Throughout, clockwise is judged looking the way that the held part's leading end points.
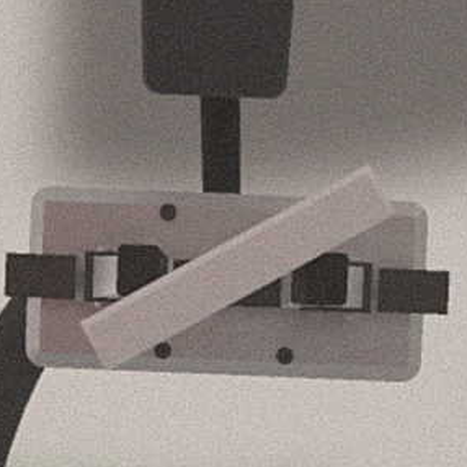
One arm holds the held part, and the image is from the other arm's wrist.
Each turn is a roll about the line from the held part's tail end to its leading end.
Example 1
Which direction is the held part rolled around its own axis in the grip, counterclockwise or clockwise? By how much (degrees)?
31° clockwise

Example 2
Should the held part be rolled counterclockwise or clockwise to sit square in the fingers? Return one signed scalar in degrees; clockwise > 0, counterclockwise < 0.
-31
